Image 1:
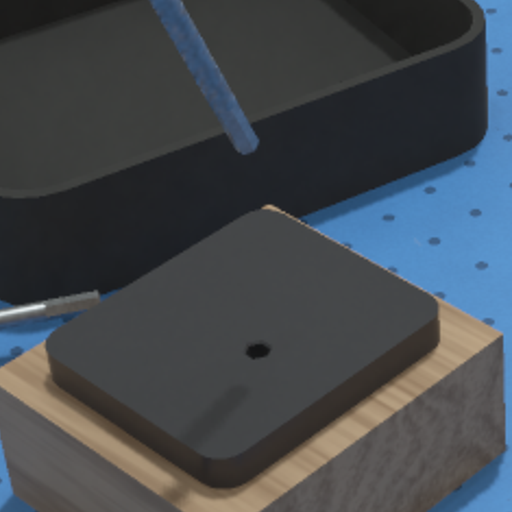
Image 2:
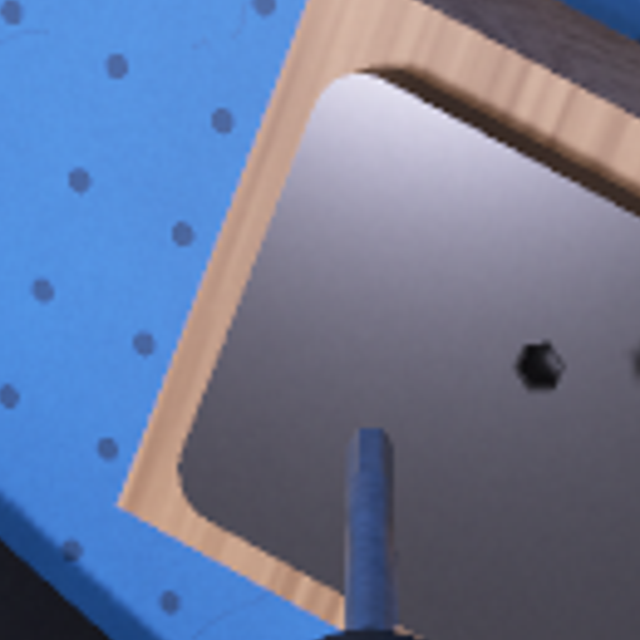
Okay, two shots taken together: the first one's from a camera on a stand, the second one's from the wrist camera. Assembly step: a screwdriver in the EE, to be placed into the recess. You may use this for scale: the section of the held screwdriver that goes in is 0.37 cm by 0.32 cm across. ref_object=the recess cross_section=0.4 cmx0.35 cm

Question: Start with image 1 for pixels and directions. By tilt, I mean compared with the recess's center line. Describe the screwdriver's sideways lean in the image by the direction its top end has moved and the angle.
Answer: Left, 16°
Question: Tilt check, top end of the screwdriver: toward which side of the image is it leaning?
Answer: Left
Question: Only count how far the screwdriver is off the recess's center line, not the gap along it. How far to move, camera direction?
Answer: 2 mm toward the camera.
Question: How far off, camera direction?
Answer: 2 mm too far from the camera.
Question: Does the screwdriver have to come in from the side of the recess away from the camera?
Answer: Yes
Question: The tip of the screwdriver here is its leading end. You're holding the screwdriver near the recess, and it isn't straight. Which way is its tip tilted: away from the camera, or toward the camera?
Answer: away
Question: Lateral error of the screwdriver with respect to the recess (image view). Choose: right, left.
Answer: Right
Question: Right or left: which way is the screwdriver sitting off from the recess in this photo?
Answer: right
